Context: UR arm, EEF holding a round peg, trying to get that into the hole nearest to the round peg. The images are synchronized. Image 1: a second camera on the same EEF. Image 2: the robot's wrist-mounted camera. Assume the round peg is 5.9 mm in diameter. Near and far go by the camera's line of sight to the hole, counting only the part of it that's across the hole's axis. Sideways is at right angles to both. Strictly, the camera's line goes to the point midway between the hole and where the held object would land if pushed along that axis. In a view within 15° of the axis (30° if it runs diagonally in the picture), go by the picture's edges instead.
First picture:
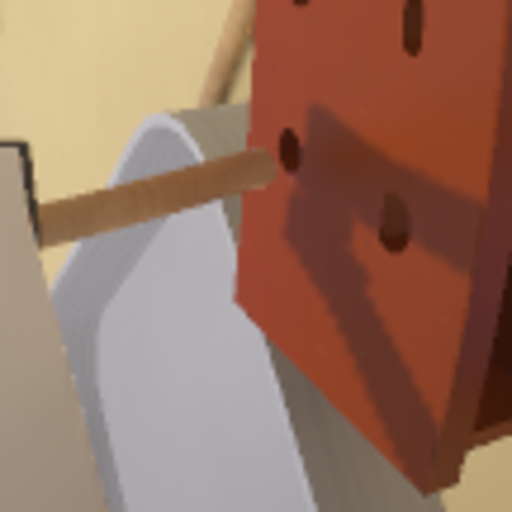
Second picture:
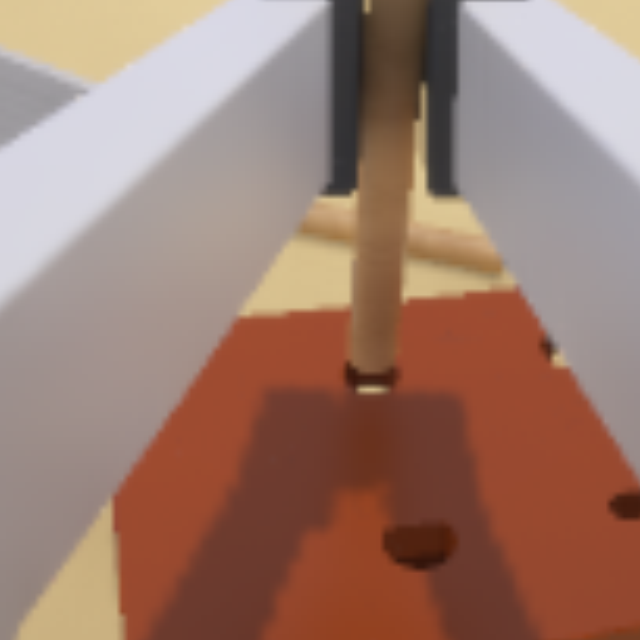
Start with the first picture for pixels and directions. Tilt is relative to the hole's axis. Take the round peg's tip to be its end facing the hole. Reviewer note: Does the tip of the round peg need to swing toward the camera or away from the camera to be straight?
The tip needs to swing 10° toward the camera.
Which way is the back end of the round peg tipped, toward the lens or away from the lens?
Toward the lens
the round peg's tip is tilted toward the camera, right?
no
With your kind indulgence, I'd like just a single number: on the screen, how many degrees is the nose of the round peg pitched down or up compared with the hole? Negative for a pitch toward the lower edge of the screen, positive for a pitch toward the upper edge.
+6°
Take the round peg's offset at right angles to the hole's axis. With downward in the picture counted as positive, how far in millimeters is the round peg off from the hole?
+1.4 mm
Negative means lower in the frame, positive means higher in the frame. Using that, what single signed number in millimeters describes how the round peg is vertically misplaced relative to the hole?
-1.4 mm
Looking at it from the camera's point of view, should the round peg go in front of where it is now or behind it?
behind
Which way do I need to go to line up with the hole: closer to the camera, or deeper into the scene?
Deeper into the scene.
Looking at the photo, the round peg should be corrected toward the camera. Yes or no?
No
